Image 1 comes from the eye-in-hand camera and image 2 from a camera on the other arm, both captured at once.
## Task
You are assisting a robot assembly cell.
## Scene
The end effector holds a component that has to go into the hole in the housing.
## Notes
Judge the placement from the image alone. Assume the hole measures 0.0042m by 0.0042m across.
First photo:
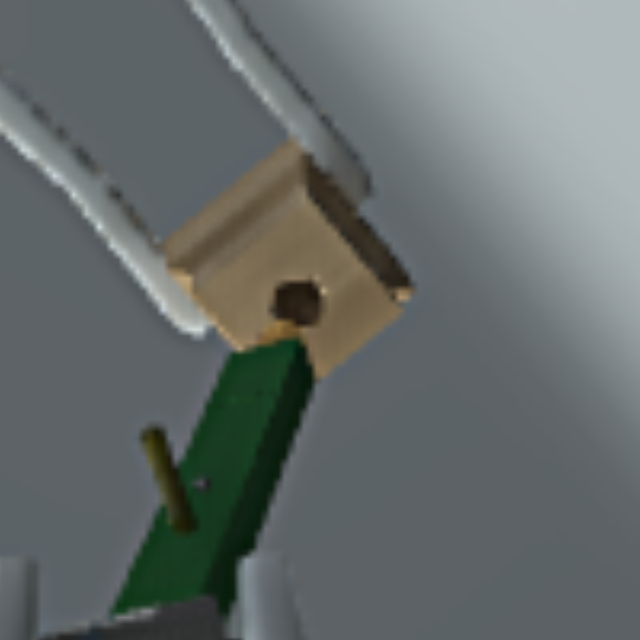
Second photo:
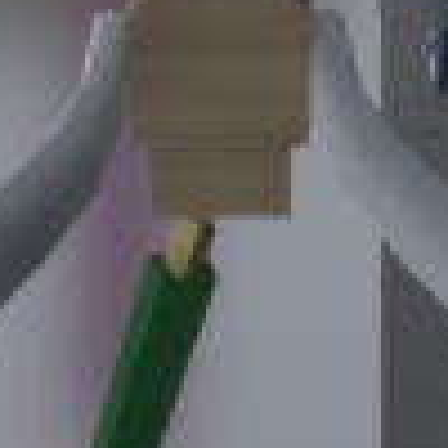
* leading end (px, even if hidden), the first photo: (285, 336)
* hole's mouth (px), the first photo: (299, 303)
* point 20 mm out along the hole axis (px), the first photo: (317, 361)
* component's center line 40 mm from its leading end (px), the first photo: (193, 559)
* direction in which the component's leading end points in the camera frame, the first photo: [0.22, -0.29, 0.93]
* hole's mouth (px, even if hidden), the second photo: (221, 177)
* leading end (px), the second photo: (199, 216)
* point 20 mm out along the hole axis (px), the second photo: (222, 332)
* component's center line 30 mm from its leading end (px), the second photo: (131, 430)
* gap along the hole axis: 5.0 mm
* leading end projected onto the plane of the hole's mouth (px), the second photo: (198, 175)
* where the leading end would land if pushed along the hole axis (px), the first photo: (281, 322)

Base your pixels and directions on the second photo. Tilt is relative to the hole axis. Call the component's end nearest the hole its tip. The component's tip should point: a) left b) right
a

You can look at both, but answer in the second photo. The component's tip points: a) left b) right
b

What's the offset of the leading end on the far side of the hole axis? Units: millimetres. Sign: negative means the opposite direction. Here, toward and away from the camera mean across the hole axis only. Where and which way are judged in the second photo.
0.4
